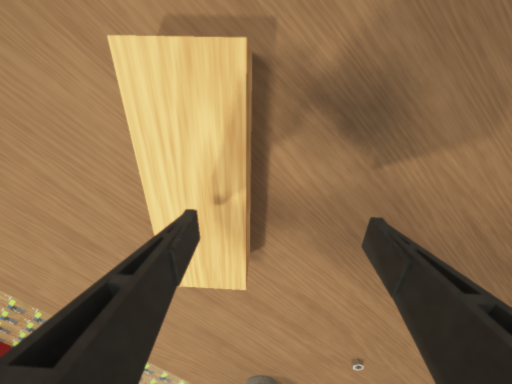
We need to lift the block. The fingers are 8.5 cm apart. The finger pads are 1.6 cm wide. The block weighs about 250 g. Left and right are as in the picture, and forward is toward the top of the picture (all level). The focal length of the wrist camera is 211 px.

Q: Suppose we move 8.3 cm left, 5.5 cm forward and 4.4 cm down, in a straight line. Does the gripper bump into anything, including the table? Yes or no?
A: Yes
